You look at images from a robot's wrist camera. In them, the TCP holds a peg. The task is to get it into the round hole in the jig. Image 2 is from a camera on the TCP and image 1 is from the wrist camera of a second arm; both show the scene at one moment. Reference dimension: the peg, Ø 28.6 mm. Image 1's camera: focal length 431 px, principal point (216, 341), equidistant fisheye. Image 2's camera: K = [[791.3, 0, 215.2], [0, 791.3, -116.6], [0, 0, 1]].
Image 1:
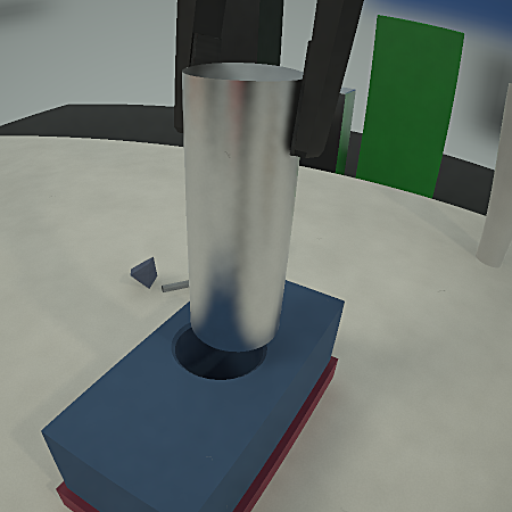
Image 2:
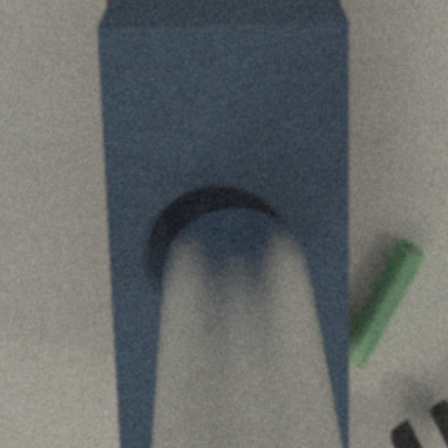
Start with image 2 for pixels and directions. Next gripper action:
Swing the peg's tail end 4° nearer to the camera, pivoting on its leading end. Move the peg 4 mm to the left and 3 mm further from the camera. Then guide it straight in.
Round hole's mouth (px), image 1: (219, 345)
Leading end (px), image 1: (235, 320)
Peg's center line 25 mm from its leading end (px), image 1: (238, 254)
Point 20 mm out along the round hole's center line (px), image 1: (220, 296)
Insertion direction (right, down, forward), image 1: [-0.02, 0.76, 0.65]
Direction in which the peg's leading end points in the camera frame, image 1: [-0.01, 0.71, 0.70]
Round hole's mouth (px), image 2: (217, 254)
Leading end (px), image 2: (235, 271)
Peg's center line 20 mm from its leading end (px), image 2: (240, 352)
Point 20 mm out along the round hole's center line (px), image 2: (217, 321)
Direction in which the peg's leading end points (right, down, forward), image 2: [-0.02, -0.23, 0.97]
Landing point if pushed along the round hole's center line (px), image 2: (234, 239)
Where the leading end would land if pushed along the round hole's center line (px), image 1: (233, 344)
